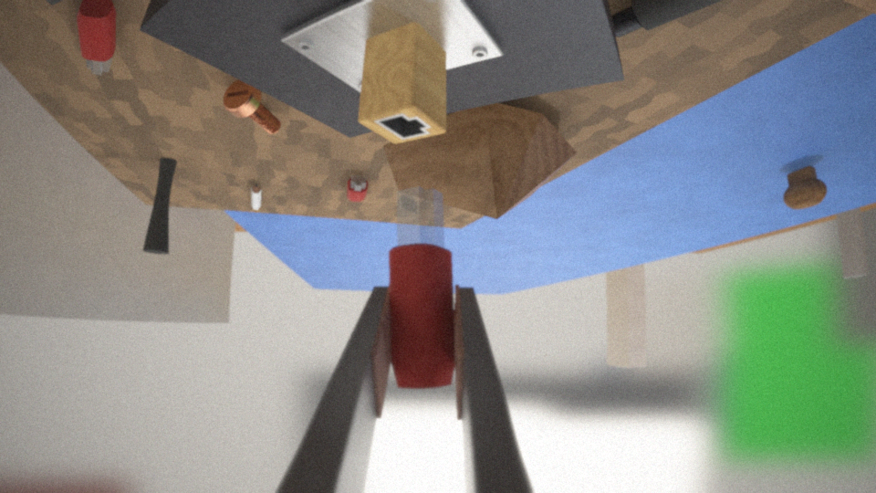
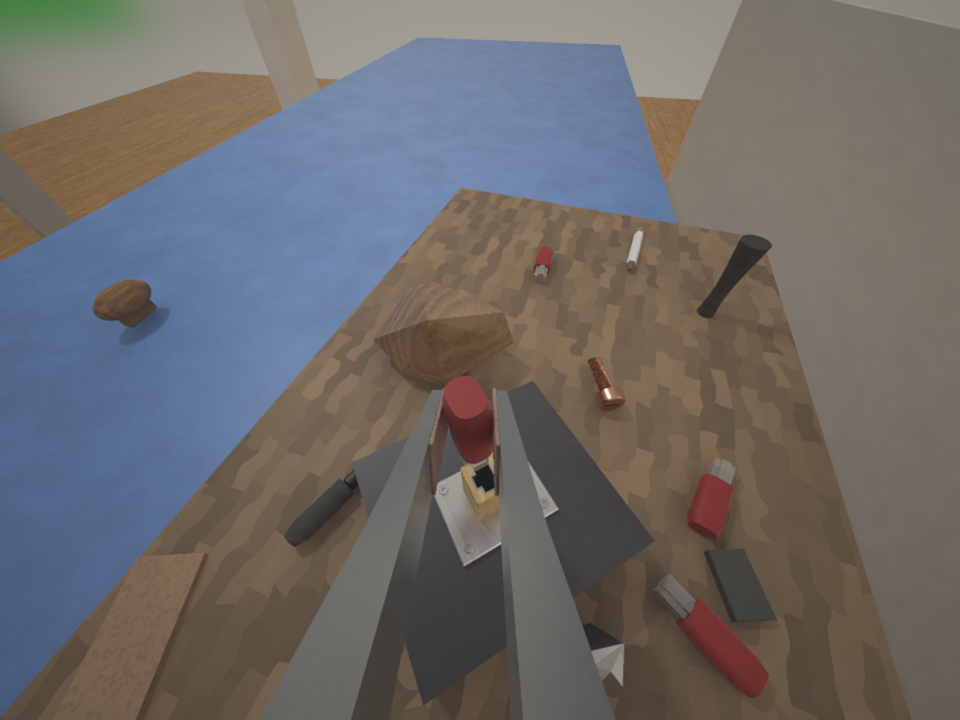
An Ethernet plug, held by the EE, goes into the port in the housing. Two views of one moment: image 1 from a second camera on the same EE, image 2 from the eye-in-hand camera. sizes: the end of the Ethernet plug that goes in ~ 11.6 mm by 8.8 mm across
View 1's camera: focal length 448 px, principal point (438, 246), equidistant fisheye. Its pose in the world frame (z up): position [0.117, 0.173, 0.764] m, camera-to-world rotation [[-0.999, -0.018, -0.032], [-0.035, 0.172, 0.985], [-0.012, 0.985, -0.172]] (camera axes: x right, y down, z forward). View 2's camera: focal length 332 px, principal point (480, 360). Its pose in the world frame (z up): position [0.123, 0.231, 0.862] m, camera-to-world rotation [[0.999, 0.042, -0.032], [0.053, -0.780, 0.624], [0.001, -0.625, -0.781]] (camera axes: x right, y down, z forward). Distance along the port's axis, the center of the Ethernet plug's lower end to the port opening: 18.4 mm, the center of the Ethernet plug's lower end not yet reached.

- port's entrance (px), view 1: (402, 127)
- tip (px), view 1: (419, 194)
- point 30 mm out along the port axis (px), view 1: (398, 235)
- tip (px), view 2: (474, 455)
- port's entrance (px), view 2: (486, 476)
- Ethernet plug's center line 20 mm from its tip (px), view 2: (471, 436)
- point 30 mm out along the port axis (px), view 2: (487, 448)
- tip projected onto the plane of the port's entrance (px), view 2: (475, 472)
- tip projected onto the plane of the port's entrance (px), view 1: (421, 130)
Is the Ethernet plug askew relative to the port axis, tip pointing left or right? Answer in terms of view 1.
left
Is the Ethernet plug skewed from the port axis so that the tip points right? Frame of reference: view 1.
no
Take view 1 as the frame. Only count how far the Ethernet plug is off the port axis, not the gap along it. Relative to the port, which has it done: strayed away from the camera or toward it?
away
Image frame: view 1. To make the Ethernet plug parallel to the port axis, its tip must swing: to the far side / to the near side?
near side
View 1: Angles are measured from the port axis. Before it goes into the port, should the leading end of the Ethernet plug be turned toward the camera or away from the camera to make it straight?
toward
